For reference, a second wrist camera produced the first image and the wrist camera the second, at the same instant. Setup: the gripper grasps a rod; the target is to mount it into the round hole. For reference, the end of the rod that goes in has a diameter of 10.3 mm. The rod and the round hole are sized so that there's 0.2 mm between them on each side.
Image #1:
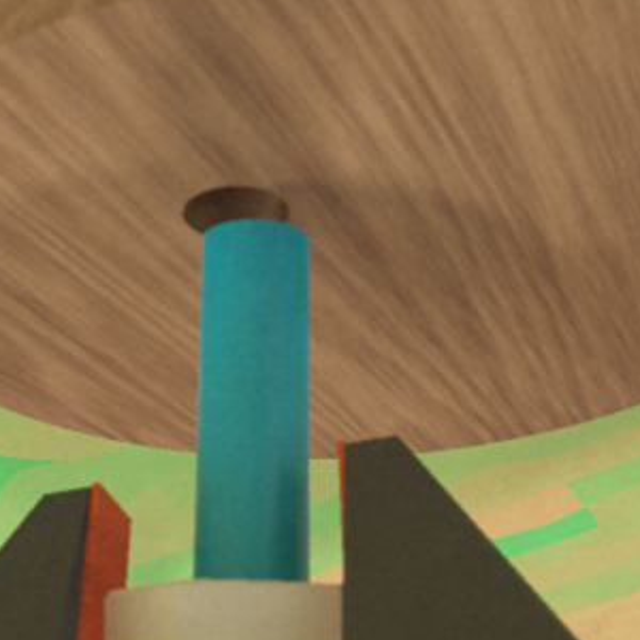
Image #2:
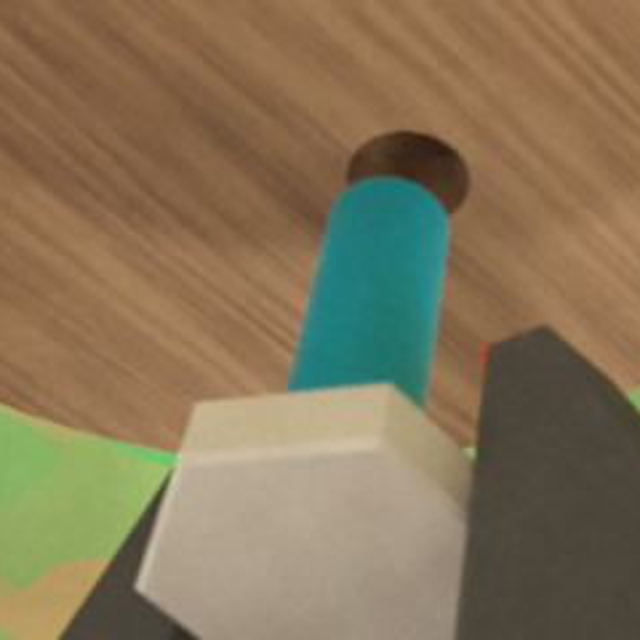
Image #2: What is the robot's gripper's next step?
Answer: Tilt the rod's tail end 7 deg to the far side, pivoting on its tip. Move the rod 0.1 cm right and 0.2 cm to the near side. Then guide it straight in.
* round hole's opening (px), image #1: x=236, y=214
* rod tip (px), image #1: x=255, y=240
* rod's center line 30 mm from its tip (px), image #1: x=251, y=555
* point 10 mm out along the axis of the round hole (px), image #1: x=236, y=304
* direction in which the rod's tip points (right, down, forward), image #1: [0.02, -0.94, 0.35]
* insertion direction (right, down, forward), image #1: [0.00, -0.89, 0.46]
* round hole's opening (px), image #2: x=408, y=179
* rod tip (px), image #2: x=388, y=227
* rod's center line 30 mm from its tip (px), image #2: x=341, y=478
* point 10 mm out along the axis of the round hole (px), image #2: x=398, y=259
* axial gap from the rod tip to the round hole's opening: 0.4 cm
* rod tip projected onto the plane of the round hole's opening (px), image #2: x=392, y=197
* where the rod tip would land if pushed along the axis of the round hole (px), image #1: x=255, y=205
